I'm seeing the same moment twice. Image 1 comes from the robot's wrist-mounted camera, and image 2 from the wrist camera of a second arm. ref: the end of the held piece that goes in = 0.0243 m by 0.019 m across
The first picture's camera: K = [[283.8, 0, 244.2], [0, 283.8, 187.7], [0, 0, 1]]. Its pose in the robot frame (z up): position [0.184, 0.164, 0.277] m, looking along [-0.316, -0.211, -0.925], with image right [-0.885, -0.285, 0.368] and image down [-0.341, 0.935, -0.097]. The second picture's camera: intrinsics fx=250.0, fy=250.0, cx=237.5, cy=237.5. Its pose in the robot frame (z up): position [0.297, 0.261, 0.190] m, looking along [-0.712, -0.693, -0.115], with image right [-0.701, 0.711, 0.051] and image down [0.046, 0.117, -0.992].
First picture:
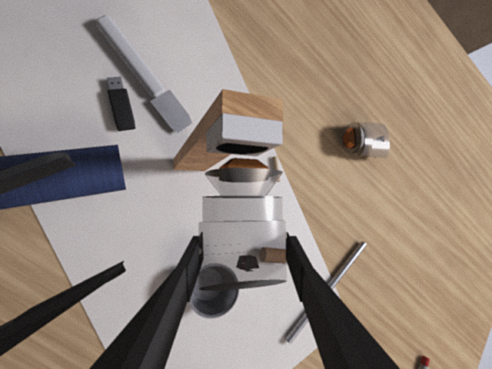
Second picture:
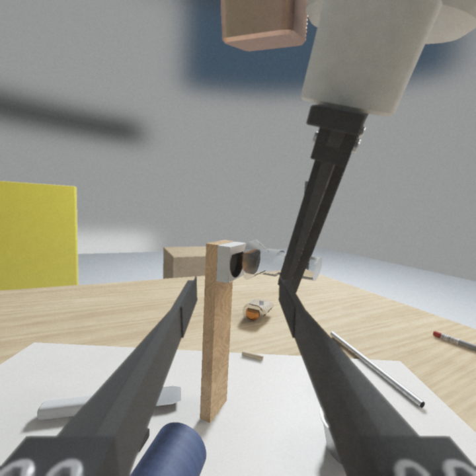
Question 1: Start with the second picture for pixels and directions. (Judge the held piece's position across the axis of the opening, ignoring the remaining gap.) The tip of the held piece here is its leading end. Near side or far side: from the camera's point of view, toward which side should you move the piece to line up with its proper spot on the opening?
Far side
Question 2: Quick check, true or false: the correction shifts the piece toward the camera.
False
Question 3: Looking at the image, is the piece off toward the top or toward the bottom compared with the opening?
It's off toward the top of the image.
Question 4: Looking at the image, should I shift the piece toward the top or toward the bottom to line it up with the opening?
Shift it toward the bottom of the image.
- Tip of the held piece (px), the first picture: (243, 159)
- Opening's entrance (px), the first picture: (242, 148)
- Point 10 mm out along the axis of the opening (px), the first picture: (242, 167)
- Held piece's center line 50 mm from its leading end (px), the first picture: (244, 263)
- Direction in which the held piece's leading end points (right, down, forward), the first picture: [-0.01, -0.99, 0.10]
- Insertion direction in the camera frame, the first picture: [0.00, -0.99, 0.10]
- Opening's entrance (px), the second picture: (237, 262)
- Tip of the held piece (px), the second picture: (244, 258)
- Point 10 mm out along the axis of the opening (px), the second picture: (248, 263)
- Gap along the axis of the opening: 6.8 mm
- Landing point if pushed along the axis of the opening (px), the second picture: (237, 257)
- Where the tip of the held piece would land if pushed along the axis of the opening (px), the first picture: (243, 146)
